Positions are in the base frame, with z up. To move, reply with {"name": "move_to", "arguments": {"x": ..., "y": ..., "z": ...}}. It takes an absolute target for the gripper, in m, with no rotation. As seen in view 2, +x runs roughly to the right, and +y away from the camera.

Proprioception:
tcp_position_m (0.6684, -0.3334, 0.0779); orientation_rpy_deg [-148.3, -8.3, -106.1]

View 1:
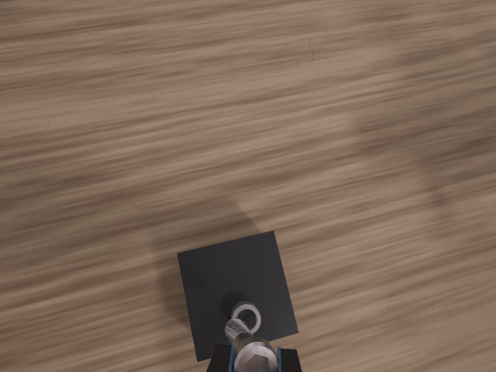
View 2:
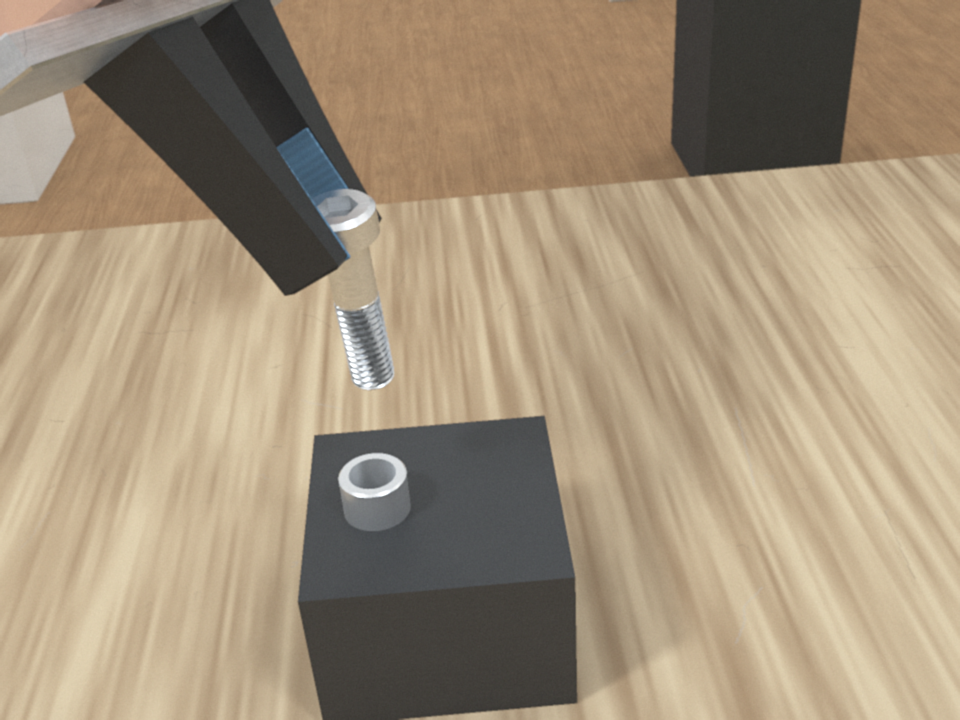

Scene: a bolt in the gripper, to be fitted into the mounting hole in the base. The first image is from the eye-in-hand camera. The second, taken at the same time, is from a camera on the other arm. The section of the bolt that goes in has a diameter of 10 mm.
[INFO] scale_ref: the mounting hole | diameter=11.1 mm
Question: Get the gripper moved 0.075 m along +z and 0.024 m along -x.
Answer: {"name": "move_to", "arguments": {"x": 0.6444, "y": -0.3334, "z": 0.1529}}
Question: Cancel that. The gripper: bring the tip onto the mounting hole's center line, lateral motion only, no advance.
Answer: {"name": "move_to", "arguments": {"x": 0.6658, "y": -0.3407, "z": 0.0779}}
